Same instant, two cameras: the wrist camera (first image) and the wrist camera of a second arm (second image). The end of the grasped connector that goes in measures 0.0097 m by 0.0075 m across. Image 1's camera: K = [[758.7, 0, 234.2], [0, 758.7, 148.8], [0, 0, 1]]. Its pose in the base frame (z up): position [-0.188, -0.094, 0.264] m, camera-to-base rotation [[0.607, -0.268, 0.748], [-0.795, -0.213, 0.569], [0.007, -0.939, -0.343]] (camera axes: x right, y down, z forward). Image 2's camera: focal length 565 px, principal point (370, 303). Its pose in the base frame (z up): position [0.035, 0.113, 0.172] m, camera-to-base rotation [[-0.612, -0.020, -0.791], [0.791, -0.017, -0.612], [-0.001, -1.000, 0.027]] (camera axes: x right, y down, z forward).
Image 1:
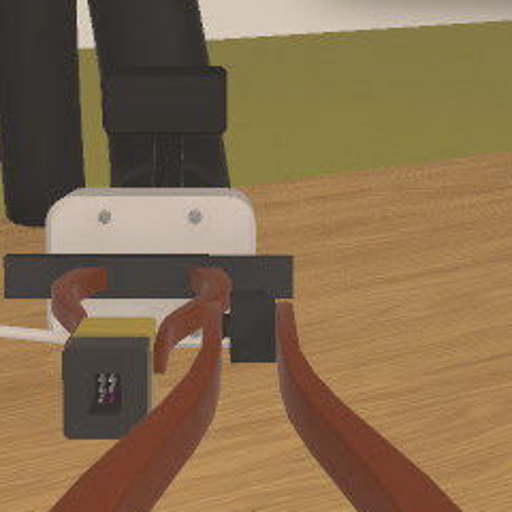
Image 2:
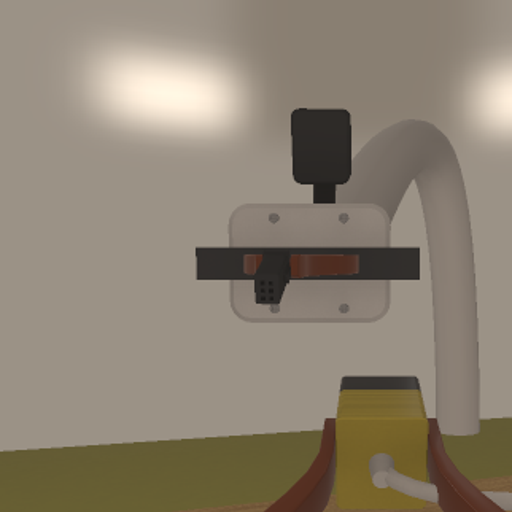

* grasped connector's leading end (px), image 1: (248, 313)
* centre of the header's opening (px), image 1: (104, 394)
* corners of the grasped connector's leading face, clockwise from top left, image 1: (229, 289), (266, 289), (267, 338), (230, 338)
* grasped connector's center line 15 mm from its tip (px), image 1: (251, 324)
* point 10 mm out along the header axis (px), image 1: (97, 412)
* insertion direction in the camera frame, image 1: [-0.01, -0.08, 1.00]
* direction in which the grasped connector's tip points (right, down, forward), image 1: [-0.02, 0.08, 1.00]
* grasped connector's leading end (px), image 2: (266, 289)
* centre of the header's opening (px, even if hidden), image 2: (379, 415)
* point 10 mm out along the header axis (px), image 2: (379, 400)
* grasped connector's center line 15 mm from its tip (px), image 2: (274, 272)
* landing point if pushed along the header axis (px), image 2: (247, 312)
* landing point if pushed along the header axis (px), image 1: (245, 279)

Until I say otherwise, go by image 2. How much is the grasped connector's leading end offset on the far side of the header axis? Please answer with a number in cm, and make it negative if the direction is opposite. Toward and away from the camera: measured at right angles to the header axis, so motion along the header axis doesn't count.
-1.79

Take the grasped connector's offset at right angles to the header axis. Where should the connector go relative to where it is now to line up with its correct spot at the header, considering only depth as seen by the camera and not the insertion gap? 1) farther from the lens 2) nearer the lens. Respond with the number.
1

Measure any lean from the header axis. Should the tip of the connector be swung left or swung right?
It should be swung left.

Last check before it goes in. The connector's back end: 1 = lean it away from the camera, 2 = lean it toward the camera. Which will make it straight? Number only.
1

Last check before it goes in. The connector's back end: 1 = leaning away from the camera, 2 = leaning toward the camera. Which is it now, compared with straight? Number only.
2

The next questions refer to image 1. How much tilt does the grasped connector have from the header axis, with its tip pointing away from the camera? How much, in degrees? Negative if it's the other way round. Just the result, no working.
9

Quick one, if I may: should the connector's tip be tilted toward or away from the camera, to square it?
Toward

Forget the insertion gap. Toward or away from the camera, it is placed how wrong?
Too much toward the camera

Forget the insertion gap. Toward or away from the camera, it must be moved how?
Away from the camera
